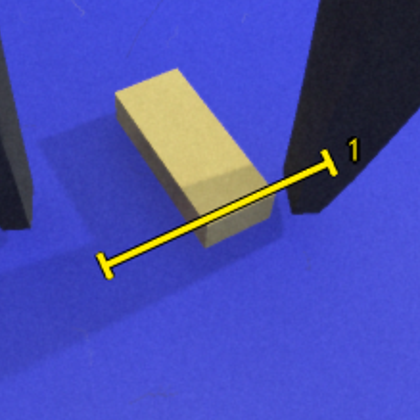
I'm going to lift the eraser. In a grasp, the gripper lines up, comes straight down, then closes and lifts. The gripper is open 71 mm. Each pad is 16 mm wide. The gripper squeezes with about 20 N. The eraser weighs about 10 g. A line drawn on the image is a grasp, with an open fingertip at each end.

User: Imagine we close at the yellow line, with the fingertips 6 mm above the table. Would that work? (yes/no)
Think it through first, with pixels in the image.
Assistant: Open fingertips: [104, 265] and [329, 162]
Way in: clear.
The fingers overlap it by 6 mm from their tips.
Width at the pads: 21 mm
Once gripped, the pads press on it head-on.
Weight: about 10 g
Center of mass: [190, 153], 21 mm horizontally from the middle of where it's gripped
The pads can hold that.
Answer: yes
